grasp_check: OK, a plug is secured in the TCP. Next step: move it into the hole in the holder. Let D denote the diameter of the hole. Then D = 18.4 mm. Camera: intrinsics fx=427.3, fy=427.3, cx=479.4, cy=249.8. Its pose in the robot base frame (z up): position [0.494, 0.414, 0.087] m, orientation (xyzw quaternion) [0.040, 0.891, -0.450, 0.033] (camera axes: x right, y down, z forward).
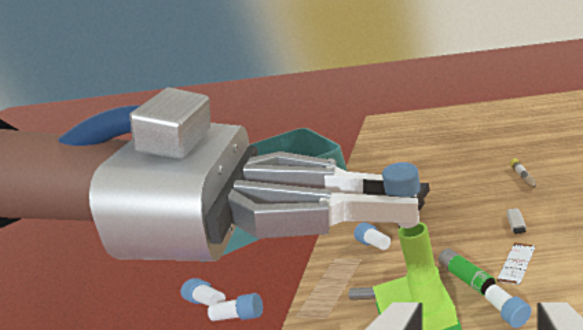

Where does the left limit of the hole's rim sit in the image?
(400, 232)

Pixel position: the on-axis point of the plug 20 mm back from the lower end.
(404, 199)

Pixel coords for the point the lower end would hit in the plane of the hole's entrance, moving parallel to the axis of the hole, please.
(410, 230)

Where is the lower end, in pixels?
(408, 221)

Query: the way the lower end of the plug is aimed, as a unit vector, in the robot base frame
[0.06, -0.10, -0.99]

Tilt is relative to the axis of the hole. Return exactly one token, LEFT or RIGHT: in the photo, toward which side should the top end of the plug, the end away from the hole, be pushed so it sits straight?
LEFT

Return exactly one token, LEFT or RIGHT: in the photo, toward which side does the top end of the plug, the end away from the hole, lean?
RIGHT

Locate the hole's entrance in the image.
(412, 230)

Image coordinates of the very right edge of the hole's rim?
(424, 227)

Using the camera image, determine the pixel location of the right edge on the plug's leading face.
(419, 219)

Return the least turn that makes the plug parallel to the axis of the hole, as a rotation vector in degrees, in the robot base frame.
[6, 4, 0]

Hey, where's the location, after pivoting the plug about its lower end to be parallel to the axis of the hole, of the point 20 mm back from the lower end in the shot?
(403, 197)
